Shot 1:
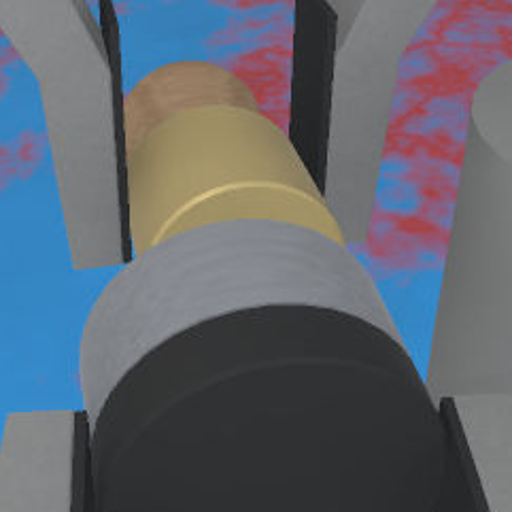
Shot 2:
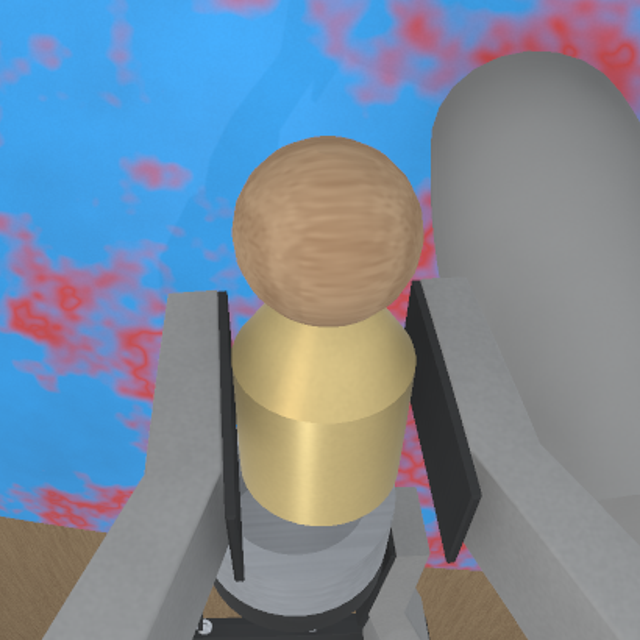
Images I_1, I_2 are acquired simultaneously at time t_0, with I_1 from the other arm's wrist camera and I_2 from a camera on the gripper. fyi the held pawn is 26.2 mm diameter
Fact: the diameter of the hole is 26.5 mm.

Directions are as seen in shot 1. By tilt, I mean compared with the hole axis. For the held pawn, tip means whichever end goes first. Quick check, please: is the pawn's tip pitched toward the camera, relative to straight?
Yes
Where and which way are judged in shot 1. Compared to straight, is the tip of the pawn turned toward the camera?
Yes
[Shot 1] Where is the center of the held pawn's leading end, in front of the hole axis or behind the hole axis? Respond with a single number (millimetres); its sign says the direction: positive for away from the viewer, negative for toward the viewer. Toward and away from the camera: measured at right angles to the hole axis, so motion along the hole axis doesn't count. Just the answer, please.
-1
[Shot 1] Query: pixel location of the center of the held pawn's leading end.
[247, 275]
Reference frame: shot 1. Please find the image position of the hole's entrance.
[234, 350]
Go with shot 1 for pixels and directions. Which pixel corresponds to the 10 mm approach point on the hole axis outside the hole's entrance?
[219, 301]
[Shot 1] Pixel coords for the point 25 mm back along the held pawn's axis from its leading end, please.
[212, 186]
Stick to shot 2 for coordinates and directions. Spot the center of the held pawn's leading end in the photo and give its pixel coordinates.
[319, 461]
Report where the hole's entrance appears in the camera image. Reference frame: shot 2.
[295, 489]
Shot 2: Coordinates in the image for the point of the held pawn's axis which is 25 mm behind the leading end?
[323, 353]
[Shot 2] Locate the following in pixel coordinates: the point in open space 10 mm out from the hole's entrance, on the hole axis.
[295, 458]
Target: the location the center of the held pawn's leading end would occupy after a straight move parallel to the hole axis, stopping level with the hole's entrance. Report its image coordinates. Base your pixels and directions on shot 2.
[317, 499]
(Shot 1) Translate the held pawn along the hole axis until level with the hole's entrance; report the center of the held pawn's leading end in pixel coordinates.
[267, 332]
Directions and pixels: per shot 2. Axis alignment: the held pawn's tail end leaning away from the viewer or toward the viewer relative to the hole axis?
Away
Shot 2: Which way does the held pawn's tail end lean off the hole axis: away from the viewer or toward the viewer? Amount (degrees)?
Away, 3°
